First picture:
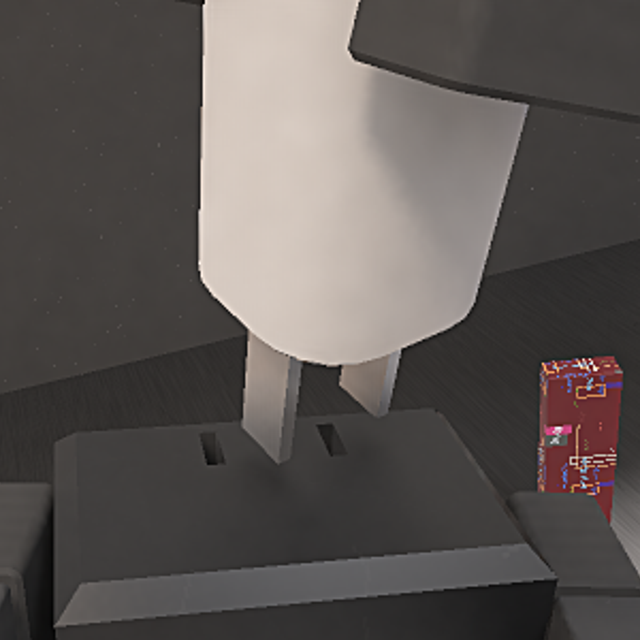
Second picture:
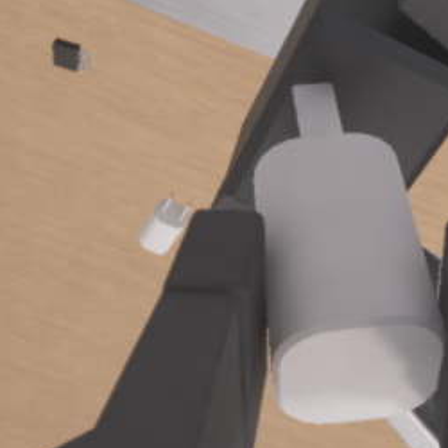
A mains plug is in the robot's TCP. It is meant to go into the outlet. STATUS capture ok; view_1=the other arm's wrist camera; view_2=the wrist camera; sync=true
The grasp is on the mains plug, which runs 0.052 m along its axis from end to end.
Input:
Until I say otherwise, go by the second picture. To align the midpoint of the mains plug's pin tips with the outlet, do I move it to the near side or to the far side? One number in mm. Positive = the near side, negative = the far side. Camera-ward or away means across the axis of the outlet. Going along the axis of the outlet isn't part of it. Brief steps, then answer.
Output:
The second picture: tip at (312, 117), outlet at (303, 130)
The first picture: tip at (315, 422), outlet at (272, 443)
Let g be the gap along the axis, d the offset away from the second picture's camera, and s the offset to the right in the second picture
s ≈ 1.0 mm
In the second picture it looks -2.5 mm out along the axis: 0.56 g + 0.83 d - 0.01 s = -2.5
In the first picture it looks 2.3 mm out along the axis: 0.87 g - 0.22 d - 0.45 s = 2.3
Solving: g = 2.1 mm, d = -4.4 mm
=> -4.4

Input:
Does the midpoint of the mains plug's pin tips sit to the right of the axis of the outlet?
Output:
yes

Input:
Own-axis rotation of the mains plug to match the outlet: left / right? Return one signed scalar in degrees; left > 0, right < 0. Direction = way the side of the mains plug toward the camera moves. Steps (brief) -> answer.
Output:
Across its tip, its midline runs from (293, 118) to (330, 115)
Matched to the outlet, that would run from (295, 111) to (329, 122)
So it's rolled about 26° left
=> -26

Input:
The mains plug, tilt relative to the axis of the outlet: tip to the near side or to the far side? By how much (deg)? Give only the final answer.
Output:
near side, 4°

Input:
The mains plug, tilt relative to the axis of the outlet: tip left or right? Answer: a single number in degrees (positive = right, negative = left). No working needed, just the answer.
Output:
-14

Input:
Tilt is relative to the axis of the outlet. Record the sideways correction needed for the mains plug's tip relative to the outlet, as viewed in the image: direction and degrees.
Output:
Right, 14°
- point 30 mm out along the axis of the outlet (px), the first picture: (281, 146)
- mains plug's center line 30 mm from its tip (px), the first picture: (354, 152)
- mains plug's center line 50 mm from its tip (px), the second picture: (358, 365)
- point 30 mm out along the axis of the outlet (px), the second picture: (278, 244)
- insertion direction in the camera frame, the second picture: [0.11, -0.63, 0.77]
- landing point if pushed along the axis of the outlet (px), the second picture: (313, 110)
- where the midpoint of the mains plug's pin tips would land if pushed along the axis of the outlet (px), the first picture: (314, 439)

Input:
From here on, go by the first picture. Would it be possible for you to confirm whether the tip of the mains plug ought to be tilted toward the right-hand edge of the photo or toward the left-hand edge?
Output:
It ought to be tilted toward the right-hand edge.
